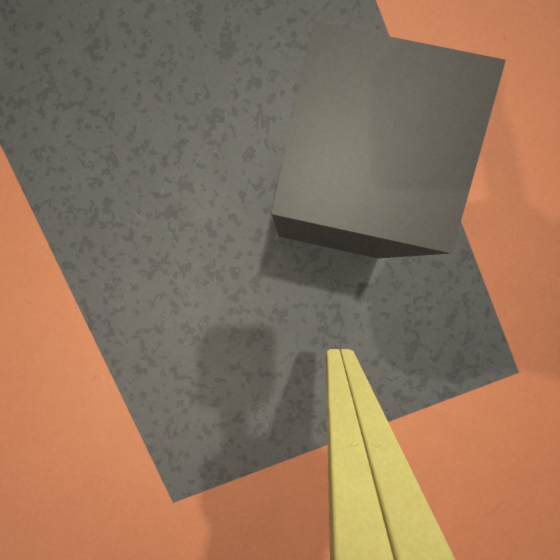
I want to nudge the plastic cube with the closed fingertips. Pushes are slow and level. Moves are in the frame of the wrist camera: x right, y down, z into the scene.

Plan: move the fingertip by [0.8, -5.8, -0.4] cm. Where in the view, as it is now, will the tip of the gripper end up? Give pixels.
[361, 204]

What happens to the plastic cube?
It slides along with almost no turn.

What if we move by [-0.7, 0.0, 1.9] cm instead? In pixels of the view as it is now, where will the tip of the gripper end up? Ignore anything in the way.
[314, 340]

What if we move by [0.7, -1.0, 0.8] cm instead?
[351, 324]
